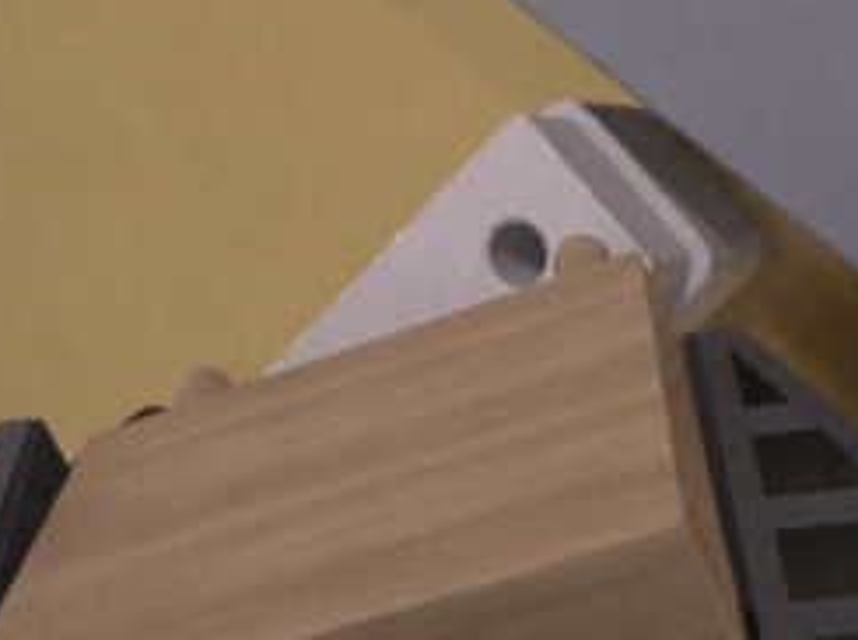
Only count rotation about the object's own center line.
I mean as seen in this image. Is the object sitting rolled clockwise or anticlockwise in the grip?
anticlockwise
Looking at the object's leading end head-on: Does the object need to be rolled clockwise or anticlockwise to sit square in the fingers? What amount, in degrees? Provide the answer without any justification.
anticlockwise, 11 degrees
